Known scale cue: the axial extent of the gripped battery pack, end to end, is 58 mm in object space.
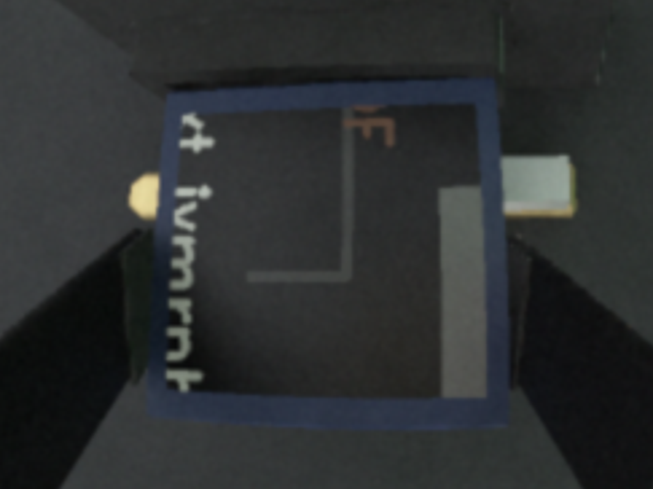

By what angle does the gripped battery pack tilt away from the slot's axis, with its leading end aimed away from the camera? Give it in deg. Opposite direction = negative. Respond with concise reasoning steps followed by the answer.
If it were straight, the gripped battery pack would be seen about 69° from end-on
It's seen about 66° from end-on
Its back end leans 69 - 66 = 3° closer to the camera, so its leading end points farther from the camera
Final answer: 3

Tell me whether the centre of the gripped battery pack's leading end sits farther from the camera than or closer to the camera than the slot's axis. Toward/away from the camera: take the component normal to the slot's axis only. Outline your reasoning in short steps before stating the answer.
Leading end at (328, 89), slot at (310, 88)
Gap along the axis ≈ 3.1 mm
Pushed straight in, it lands at (329, 74)
Its miss has a component of 16.5 px closer to the camera
Scale that way ≈ 1.96 px/mm
Offset = 16.5 / 1.96 = 8.4 mm
Final answer: closer

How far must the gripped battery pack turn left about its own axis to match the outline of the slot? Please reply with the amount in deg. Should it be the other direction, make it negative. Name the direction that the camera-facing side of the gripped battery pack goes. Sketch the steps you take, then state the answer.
Across its leading end, its midline runs from (177, 98) to (489, 84)
Matched to the slot, that would run from (187, 107) to (489, 73)
So it's rolled about 9° right
Final answer: 9

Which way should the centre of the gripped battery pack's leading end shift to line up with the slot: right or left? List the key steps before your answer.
Leading end at (328, 89), slot at (310, 88)
Gap along the axis ≈ 3.1 mm
Pushed straight in, it lands at (329, 74)
Its miss has a component of 17.0 px right
Scale that way ≈ 5.33 px/mm
Offset = 17.0 / 5.33 = 3.2 mm
Final answer: left

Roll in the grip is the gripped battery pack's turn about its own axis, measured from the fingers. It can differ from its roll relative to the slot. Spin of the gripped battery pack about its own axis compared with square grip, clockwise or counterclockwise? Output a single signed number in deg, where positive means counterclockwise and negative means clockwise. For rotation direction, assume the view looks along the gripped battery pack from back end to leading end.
9
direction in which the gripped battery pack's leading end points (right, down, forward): [0.01, -0.96, 0.27]
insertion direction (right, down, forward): [0.11, -0.97, 0.22]
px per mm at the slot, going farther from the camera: 1.8
